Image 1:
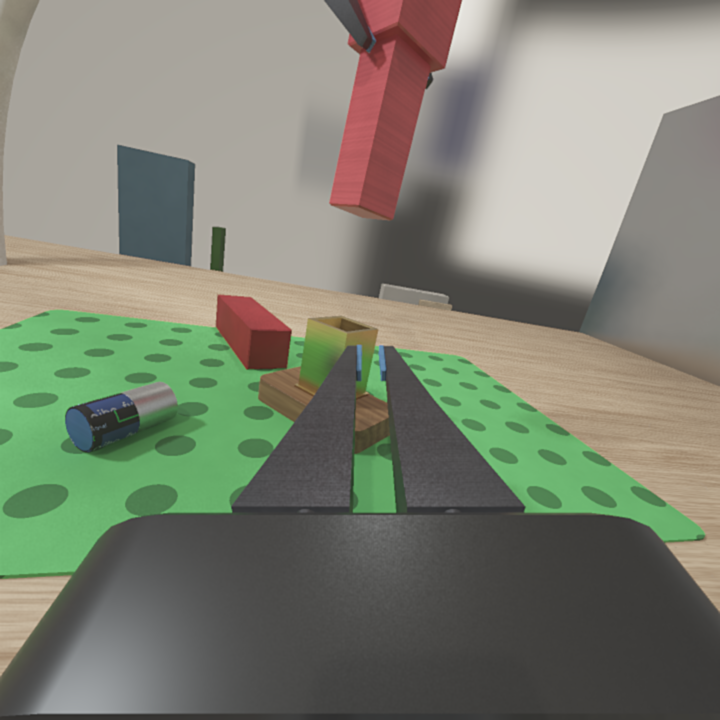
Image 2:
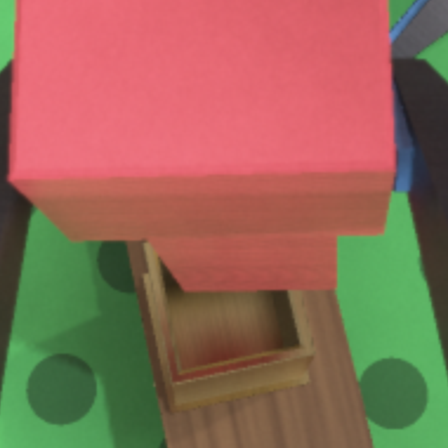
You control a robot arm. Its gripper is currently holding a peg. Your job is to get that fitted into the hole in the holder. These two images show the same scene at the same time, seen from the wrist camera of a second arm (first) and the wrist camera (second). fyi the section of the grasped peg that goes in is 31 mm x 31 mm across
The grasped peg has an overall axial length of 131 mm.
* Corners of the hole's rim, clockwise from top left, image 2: [157, 252], [273, 227], [300, 344], [181, 369]

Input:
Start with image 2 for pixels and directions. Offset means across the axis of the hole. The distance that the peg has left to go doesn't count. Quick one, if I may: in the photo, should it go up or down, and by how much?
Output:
Down, 3.7 mm

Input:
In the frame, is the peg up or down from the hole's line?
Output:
It's up from the line in the frame.
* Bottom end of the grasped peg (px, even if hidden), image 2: [259, 217]

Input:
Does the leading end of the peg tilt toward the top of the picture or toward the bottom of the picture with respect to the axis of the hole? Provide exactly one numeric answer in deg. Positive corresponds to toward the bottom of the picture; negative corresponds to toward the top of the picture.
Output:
-1

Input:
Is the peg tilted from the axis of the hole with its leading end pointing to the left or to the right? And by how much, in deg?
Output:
5° right
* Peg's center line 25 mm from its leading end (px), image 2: [252, 190]
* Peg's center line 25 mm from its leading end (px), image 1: [369, 173]
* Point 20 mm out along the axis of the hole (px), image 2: [229, 283]
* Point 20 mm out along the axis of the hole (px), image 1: [348, 297]

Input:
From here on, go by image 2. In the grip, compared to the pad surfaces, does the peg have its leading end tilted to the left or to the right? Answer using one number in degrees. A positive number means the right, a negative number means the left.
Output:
6
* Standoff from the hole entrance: 77.4 mm
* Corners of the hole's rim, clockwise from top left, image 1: [314, 318], [341, 316], [372, 327], [346, 331]
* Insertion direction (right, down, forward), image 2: [0.01, 0.31, 0.95]
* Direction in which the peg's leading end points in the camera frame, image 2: [0.10, 0.28, 0.95]
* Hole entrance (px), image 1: [343, 323]
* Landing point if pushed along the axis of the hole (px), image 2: [248, 283]
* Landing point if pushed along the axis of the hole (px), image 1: [341, 324]

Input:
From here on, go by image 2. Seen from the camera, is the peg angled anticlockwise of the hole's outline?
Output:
No

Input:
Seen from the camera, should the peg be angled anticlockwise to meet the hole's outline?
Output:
Yes
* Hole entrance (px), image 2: [228, 297]
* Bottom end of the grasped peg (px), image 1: [360, 213]

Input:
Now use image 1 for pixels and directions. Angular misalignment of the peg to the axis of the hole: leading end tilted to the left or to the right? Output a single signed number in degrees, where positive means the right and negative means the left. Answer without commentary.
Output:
-3

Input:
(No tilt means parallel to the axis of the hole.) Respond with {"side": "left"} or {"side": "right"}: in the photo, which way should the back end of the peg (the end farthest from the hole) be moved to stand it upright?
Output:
{"side": "left"}
